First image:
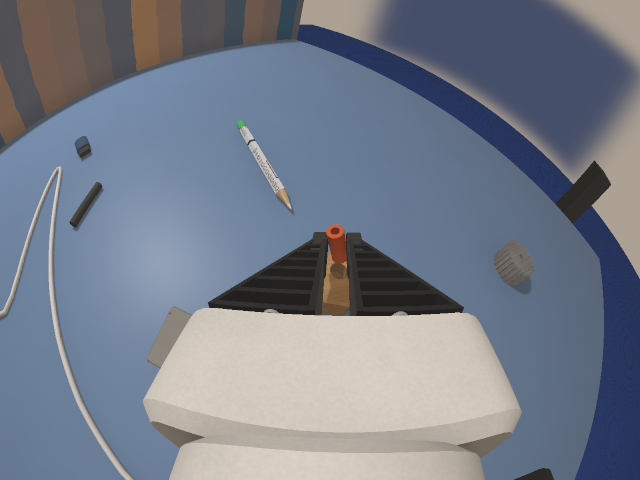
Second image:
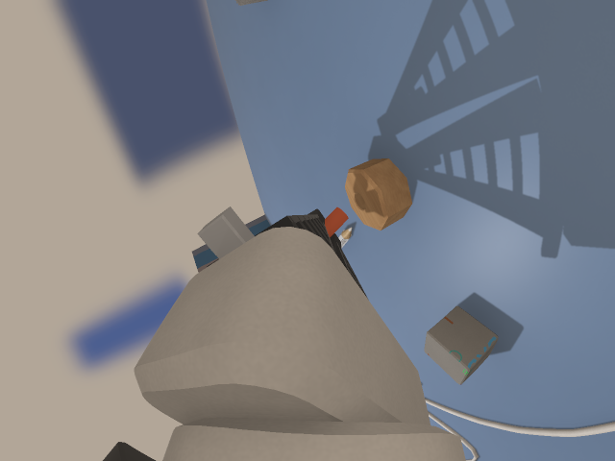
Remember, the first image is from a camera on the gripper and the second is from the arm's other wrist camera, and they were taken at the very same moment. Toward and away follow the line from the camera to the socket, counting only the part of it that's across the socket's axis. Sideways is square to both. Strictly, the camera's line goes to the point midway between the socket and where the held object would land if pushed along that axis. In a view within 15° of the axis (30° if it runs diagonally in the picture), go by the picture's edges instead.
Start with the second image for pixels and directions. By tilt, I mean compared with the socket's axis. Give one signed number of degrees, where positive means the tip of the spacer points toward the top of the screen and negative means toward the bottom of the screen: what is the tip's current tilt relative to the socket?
18.3
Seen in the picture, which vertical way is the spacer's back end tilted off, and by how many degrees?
Down, 18.3°
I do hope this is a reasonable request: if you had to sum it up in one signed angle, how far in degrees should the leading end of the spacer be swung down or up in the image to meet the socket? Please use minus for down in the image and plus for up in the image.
-18.3°
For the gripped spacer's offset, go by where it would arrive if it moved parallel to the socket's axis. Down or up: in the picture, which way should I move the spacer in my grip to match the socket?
up
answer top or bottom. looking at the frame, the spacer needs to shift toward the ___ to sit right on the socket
top
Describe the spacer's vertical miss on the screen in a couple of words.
Too far down
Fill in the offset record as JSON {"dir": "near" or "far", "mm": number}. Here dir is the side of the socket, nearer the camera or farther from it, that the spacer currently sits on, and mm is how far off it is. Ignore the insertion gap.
{"dir": "far", "mm": 3.4}
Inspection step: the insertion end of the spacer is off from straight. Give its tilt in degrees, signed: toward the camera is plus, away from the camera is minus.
9.3°
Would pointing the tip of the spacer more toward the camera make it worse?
Yes
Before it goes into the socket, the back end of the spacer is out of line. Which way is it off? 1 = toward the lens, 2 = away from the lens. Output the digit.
2
